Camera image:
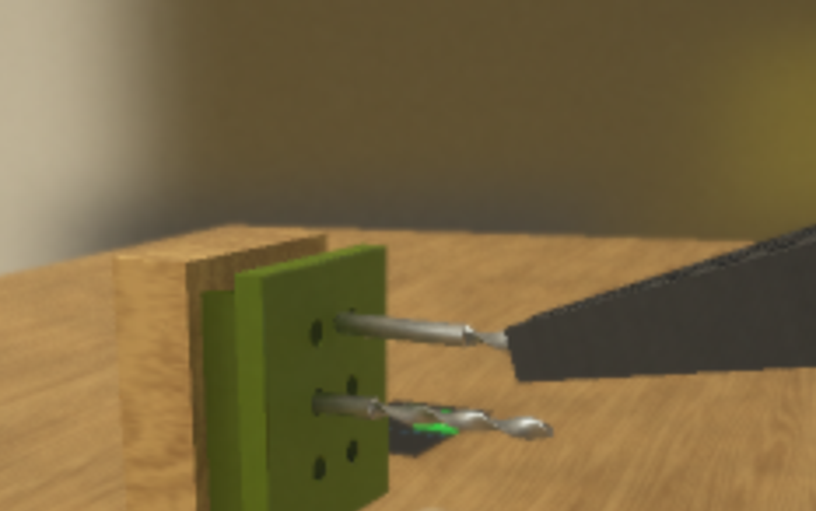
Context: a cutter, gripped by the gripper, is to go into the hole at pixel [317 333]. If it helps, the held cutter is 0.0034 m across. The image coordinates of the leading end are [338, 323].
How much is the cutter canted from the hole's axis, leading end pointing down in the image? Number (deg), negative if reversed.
-1

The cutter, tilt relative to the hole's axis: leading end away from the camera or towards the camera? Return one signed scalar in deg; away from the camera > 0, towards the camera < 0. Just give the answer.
+2

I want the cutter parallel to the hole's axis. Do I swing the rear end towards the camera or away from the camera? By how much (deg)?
away, 2°

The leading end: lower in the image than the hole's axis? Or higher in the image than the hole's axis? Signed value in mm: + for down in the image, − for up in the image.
-1.9

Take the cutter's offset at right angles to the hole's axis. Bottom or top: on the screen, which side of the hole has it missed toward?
top

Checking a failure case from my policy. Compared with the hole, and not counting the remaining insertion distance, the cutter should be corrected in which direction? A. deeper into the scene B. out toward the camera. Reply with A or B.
B

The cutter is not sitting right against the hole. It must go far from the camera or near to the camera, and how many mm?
Near to the camera, by 6.0 mm.
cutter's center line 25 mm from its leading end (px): [484, 338]
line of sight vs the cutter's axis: 59°
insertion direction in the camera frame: [-0.87, -0.11, 0.49]
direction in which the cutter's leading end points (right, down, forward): [-0.85, -0.12, 0.52]

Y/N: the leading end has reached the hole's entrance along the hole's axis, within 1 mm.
yes
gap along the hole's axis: 0.2 mm
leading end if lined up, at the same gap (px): [318, 333]
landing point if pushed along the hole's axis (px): [337, 323]
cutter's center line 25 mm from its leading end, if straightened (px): [486, 336]
